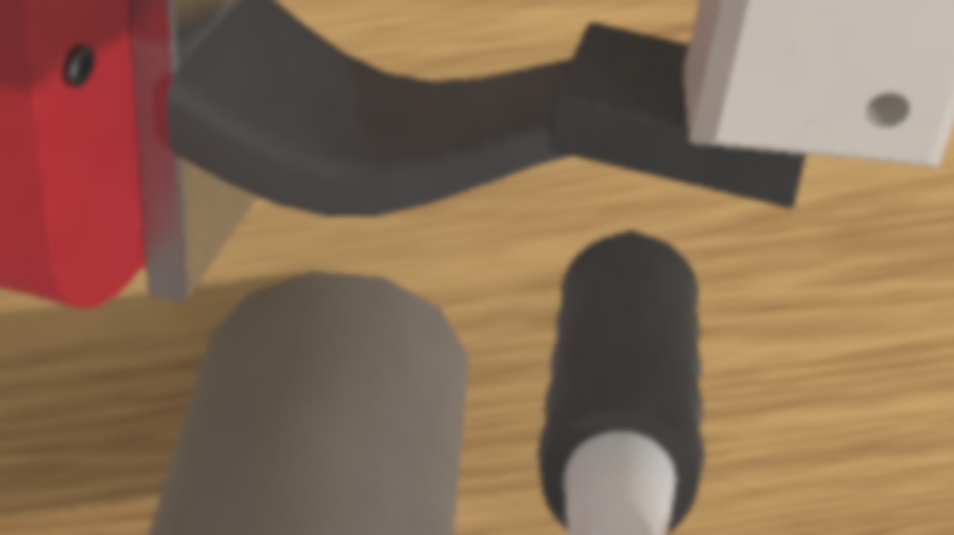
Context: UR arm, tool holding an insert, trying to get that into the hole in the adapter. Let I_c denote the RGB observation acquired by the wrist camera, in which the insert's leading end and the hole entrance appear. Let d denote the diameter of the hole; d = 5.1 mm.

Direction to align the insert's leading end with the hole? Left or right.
right

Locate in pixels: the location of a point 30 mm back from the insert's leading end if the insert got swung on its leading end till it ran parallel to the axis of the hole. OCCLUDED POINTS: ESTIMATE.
(639, 528)

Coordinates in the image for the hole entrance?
(887, 110)

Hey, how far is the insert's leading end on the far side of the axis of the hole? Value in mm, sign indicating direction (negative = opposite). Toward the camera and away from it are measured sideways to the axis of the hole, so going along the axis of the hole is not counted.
-8.3

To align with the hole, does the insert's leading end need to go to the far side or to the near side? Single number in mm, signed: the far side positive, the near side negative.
8.3

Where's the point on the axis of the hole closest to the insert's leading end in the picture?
(930, 269)

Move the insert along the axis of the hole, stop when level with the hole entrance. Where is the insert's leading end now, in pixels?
(627, 88)

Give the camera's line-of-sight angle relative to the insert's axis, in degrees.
28°

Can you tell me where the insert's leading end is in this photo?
(632, 248)

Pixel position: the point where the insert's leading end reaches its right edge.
(651, 245)

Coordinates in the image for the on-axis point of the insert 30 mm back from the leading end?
(622, 438)

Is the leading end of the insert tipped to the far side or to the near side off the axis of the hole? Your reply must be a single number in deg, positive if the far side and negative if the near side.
17

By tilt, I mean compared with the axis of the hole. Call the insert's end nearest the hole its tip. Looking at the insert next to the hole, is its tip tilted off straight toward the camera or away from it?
Its tip is tilted off away from the camera.

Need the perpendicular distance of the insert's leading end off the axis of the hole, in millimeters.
29.2 mm
